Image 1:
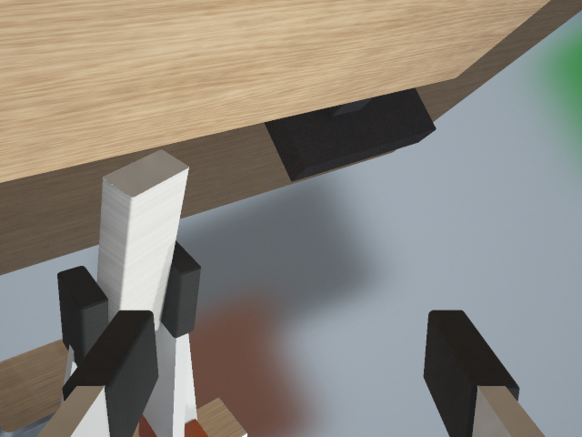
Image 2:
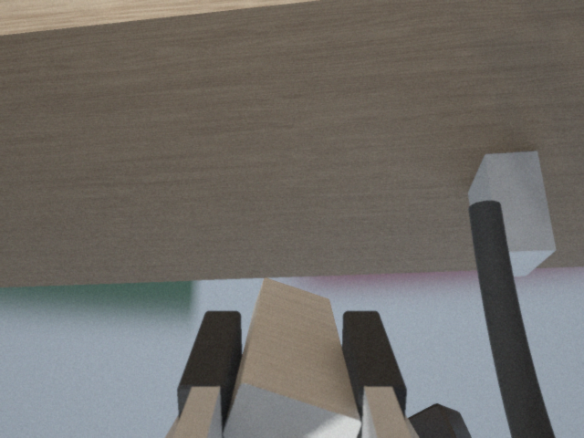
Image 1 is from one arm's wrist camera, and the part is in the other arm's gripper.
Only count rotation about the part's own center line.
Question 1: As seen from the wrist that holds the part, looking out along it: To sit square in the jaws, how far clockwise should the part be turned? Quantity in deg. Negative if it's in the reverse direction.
-19
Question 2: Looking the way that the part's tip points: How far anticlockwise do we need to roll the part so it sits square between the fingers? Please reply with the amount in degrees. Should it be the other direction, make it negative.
19
